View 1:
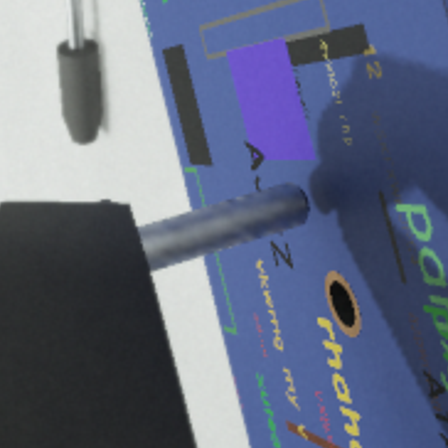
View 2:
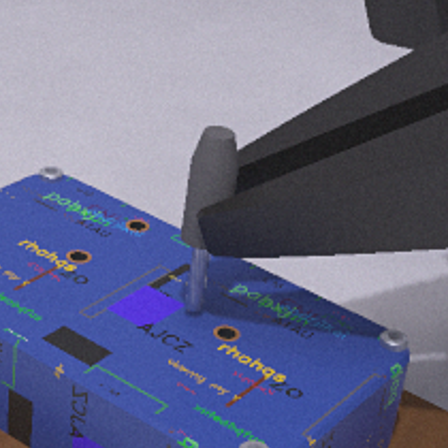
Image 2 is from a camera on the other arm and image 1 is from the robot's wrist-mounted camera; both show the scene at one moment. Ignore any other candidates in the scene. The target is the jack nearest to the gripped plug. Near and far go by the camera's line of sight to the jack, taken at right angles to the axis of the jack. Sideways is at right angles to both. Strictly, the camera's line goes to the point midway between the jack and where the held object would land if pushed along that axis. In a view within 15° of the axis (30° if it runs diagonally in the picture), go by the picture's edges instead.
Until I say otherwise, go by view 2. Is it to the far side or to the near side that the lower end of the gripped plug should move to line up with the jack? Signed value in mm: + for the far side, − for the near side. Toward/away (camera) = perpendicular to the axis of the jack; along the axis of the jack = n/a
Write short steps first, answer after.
View 2: tip at (193,308), jack at (226,333)
View 1: tip at (301,201), jack at (342,303)
Let g be the gap along the axis, d the offset away from view 2's camera, and s the offset to the right in view 2
s ≈ -8.1 mm
In view 2 it looks 4.4 mm out along the axis: 0.83 g + 0.56 d + 0.01 s = 4.4
In view 1 it looks 0.3 mm out along the axis: 0.91 g - 0.4 d - 0.13 s = 0.3
Solving: g = 1.6 mm, d = 5.6 mm
Answer: -5.6

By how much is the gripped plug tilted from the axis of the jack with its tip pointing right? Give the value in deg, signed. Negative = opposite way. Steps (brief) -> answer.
Tip at (193,308)
30 mm back along its center line: (211,188)
If it were straight, that would be at (208,189)
The difference has a component of 2.3 px right
At about 4.75 px/mm, that's 2.3 / 4.75 = 0.5 mm
Its rear end leans asin(0.5 / 30) = 1° that way, so its tip points left
Answer: -1

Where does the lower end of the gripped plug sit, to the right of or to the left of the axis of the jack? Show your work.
Tip at (193,308), jack at (226,333)
Gap along the axis ≈ 1.6 mm
Pushed straight in, it lands at (192,314)
Its miss has a component of 36.5 px left
Scale that way ≈ 4.53 px/mm
Offset = 36.5 / 4.53 = 8.1 mm
Answer: Left

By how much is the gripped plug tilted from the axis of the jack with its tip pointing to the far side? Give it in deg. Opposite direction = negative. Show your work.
Tip at (193,308)
30 mm back along its center line: (211,188)
If it were straight, that would be at (208,189)
The difference has a component of 1.3 px to the far side
At about 2.21 px/mm, that's 1.3 / 2.21 = 0.6 mm
Its rear end leans asin(0.6 / 30) = 1° that way, so its tip points to the near side
Answer: -1
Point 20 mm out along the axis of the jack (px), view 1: (140,371)
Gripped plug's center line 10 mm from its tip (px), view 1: (203,231)
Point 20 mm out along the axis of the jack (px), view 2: (238,255)
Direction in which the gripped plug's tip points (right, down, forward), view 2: [-0.13, 0.87, 0.48]
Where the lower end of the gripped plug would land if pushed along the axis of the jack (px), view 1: (316,196)
